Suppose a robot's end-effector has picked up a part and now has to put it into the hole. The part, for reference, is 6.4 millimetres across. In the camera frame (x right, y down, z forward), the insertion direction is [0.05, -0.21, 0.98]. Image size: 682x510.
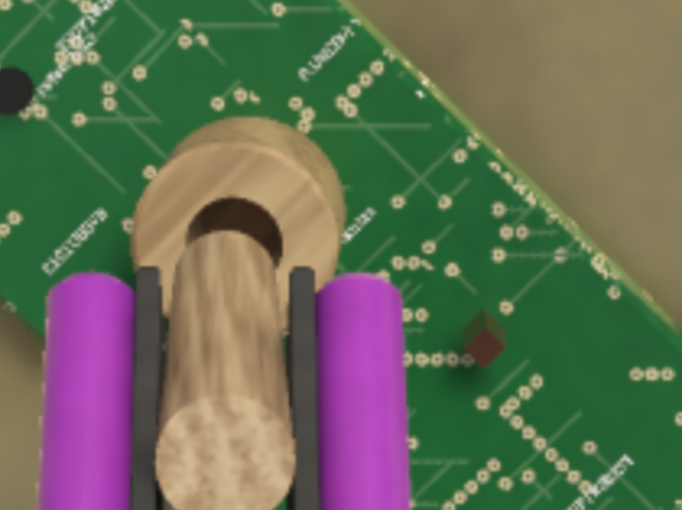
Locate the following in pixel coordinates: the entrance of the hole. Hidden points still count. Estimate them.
(233, 245)

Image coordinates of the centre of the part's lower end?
(225, 281)

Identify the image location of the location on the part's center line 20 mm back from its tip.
(225, 365)

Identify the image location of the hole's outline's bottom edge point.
(234, 292)

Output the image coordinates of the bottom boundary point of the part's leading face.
(225, 331)

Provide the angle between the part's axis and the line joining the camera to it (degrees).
13

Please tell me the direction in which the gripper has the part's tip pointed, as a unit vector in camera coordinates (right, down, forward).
[-0.05, -0.20, 0.98]

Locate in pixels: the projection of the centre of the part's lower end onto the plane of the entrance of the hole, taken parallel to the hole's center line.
(241, 242)

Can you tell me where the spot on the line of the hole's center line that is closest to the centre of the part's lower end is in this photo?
(216, 283)

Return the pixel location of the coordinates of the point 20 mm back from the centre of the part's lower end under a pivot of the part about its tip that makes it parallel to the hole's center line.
(187, 368)

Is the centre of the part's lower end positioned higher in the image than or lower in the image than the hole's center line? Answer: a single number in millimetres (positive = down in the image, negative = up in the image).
-0.2

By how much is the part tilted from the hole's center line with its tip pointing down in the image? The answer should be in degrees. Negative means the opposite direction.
1

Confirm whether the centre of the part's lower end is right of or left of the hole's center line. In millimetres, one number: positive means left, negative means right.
-0.5

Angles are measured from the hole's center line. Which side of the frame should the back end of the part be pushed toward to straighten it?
Left

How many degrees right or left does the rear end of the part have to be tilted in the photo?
6° left.
